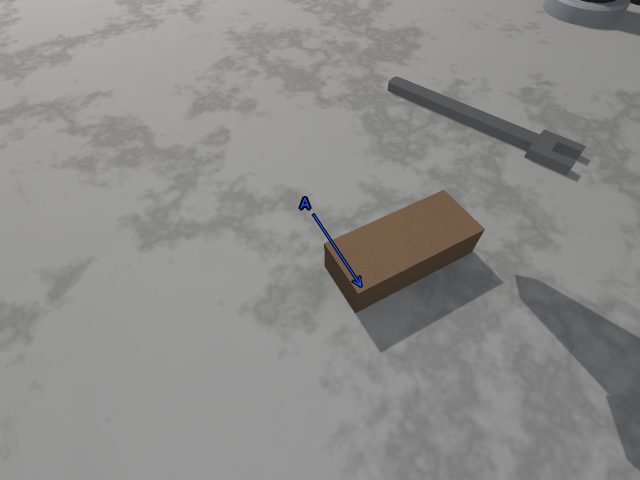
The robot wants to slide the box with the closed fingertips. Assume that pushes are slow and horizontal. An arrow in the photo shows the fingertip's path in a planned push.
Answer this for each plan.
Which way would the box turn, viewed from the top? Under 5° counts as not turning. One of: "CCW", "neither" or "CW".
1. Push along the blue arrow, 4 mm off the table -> CCW
